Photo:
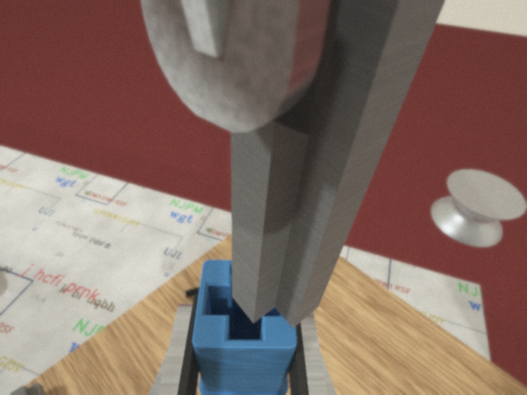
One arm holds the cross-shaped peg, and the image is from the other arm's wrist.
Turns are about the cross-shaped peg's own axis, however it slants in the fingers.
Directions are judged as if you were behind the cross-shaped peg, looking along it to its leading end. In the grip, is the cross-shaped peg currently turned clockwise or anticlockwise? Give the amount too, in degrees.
12.1° clockwise

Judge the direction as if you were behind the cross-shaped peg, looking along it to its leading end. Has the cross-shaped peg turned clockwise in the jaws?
yes

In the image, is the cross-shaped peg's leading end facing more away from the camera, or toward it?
away

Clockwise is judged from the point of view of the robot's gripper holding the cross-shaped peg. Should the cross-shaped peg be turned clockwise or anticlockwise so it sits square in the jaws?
anticlockwise

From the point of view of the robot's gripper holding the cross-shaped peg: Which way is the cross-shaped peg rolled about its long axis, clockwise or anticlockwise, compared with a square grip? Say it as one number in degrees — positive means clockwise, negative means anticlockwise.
12.1
